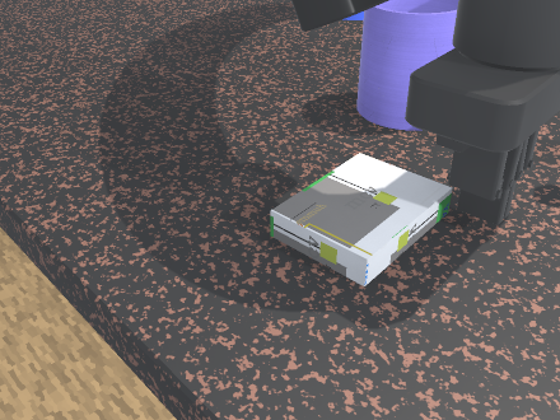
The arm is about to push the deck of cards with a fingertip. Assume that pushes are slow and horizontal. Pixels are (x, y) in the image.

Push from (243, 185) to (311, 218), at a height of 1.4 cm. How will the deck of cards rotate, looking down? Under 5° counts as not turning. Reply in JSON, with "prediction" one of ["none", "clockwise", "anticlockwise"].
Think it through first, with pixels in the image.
In the image, it goes mostly right.
The center of mass is at (361, 211). Projected to the push's height, it's at (362, 204).
The push's line passes below the center of mass.
Pushing right, below the center of mass, turns it counterclockwise.
Answer: {"prediction": "anticlockwise"}
